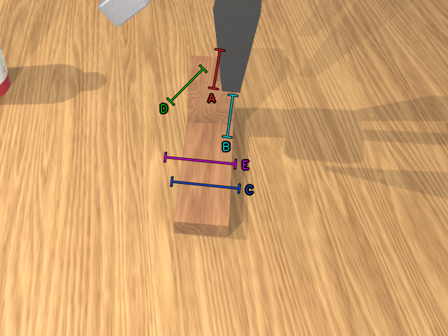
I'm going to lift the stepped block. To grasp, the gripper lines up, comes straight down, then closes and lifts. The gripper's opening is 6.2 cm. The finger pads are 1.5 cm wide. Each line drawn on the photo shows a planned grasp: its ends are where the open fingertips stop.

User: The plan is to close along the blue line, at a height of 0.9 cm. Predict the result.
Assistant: It's held firmly, and lifts cleanly.
